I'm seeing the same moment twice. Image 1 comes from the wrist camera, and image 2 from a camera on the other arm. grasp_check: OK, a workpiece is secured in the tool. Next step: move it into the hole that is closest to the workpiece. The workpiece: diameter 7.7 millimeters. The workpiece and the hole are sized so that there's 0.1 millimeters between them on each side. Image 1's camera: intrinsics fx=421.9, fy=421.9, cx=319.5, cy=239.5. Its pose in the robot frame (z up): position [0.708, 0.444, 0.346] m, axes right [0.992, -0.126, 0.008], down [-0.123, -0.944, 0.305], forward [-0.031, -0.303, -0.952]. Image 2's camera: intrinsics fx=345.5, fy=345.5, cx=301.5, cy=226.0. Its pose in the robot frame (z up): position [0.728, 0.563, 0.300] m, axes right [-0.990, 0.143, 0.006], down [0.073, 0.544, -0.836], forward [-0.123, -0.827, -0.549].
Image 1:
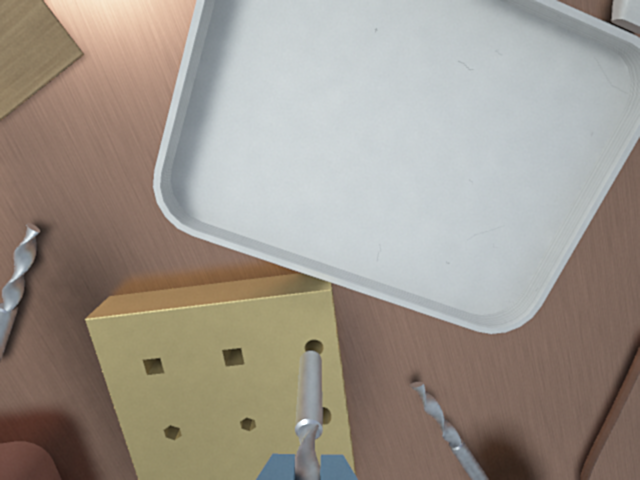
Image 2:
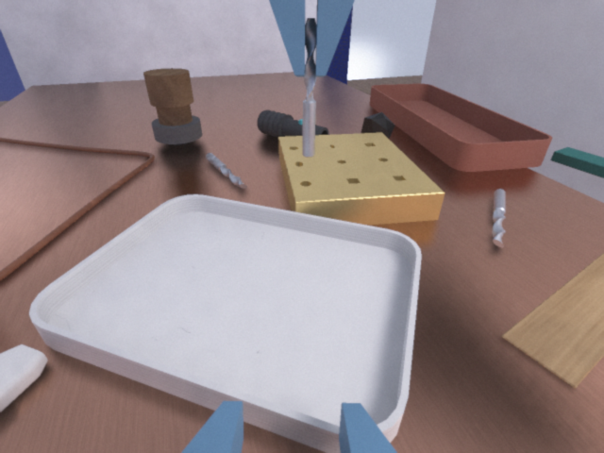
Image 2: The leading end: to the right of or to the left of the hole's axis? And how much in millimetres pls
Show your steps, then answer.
Leading end at [308, 155], hole at [305, 183]
Gap along the axis ≈ 24.8 mm
Pushed straight in, it lands at [307, 191]
Its miss has a component of 2.0 px to the right
Scale that way ≈ 1.47 px/mm
Offset = 2.0 / 1.47 = 1.4 mm
=> 1.4 mm right
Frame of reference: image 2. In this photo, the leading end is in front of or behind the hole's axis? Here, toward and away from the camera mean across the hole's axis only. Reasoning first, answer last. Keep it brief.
Image 2: leading end at [308, 155], hole at [305, 183]
Image 1: leading end at [310, 359], hole at [314, 347]
Let g be the gap along the axis, d the offset away from image 2's camera, and s the offset to the right in image 2
s ≈ 1.4 mm
In image 2 it looks 17.3 mm out along the axis: 0.9 g + 0.44 d = 17.3
In image 1 it looks 3.8 mm out along the axis: 0.53 g + 0.85 d - 0.02 s = 3.8
Solving: g = 24.5 mm, d = -10.8 mm
=> in front
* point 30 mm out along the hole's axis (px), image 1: [313, 395]
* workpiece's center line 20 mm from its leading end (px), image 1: [309, 398]
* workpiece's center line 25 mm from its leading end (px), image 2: [309, 115]
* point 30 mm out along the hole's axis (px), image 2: [306, 141]
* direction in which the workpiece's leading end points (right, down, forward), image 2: [-0.01, 0.86, 0.52]
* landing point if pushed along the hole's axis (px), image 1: [311, 324]
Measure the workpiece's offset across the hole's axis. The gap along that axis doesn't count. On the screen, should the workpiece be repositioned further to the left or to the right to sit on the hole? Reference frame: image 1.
It should be repositioned further to the right.
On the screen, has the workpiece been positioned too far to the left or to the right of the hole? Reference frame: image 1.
It has been positioned too far to the left.
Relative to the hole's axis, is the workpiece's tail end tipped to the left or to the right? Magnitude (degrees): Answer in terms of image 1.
0°
